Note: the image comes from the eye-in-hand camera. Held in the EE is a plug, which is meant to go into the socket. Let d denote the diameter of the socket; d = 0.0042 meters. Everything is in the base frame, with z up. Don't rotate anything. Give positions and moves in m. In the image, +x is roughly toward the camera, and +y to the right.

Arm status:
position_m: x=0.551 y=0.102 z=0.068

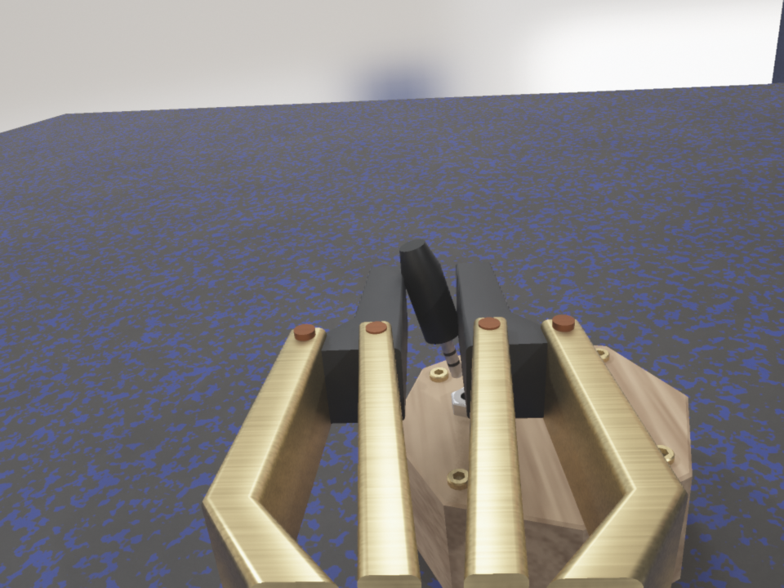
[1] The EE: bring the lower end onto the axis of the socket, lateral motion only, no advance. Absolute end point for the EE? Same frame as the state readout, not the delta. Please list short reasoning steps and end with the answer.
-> Now at x=0.551 y=0.102 z=0.068
Move by x=0.000 y=0.002 z=0.000
x: 0.551 + 0.000 = 0.551
y: 0.102 + 0.002 = 0.104
z: 0.068 + 0.000 = 0.068
Final answer: x=0.551 y=0.104 z=0.068
